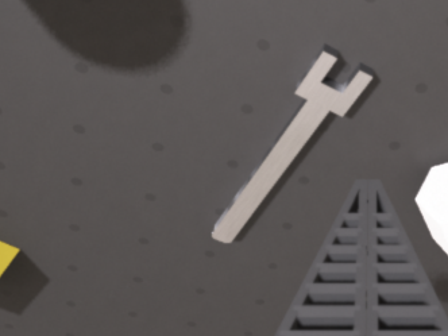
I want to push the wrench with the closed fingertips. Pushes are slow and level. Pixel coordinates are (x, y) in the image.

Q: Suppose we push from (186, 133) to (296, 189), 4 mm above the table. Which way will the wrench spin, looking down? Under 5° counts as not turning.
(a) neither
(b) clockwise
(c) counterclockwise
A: c
